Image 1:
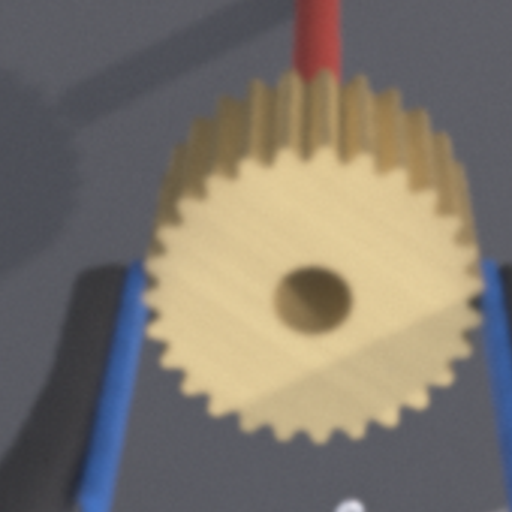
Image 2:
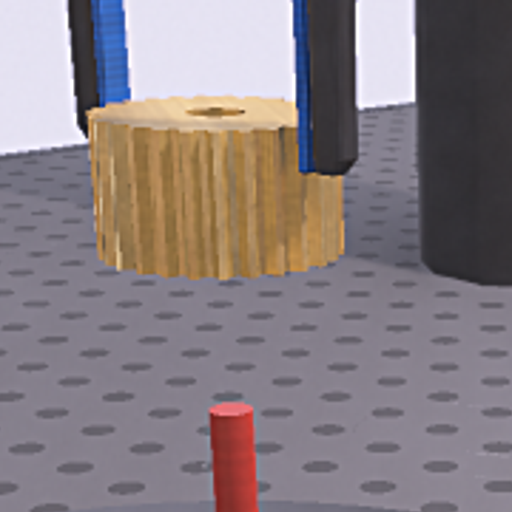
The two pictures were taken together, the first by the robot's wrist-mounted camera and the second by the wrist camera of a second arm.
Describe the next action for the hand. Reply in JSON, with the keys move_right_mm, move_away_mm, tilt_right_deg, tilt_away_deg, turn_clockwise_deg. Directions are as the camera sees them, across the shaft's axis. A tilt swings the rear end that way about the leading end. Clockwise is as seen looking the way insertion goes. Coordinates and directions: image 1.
{"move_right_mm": -0.1, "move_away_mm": 0.0, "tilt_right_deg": 0, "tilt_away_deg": 0, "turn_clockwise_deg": 0}
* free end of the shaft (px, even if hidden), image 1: (314, 122)
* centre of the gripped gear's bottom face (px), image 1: (313, 210)
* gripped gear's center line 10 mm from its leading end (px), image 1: (313, 261)
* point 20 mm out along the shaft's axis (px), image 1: (312, 208)
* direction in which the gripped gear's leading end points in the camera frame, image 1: [0.00, -0.42, 0.91]
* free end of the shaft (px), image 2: (230, 409)
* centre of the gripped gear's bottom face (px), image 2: (222, 251)
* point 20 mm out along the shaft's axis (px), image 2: (222, 255)
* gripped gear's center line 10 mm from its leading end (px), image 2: (218, 170)
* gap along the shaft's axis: 20.4 mm
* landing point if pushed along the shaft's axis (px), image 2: (231, 409)
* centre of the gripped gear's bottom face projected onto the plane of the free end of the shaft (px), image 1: (315, 122)
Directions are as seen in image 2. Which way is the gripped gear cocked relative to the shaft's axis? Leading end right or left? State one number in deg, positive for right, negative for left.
0
